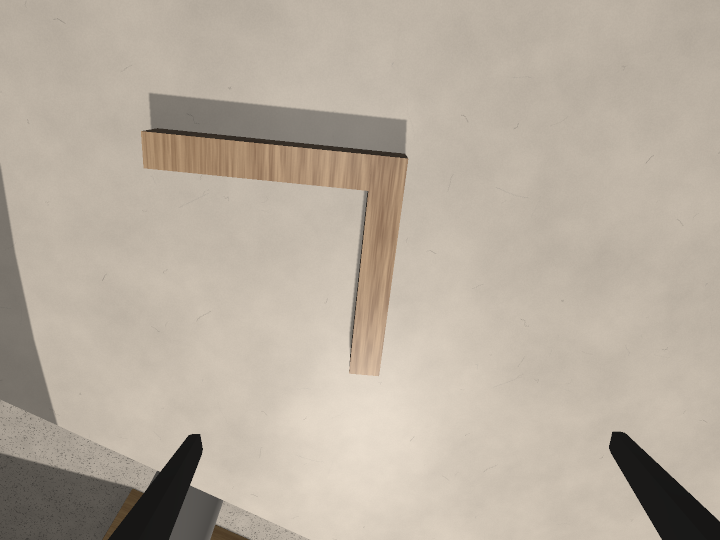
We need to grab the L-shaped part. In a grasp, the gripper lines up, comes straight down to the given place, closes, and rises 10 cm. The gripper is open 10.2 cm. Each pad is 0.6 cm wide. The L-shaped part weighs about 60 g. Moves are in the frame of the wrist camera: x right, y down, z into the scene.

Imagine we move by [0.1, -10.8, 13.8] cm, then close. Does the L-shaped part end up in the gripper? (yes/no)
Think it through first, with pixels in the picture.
Open fingertips: [289, 151] and [475, 148]
Their height above the table: 0.8 cm
Way in: a finger hits the L-shaped part at [286, 159].
Answer: no

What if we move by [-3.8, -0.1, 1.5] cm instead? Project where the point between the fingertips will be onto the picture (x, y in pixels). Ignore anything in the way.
[265, 417]

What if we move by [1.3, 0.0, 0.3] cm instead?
[454, 435]
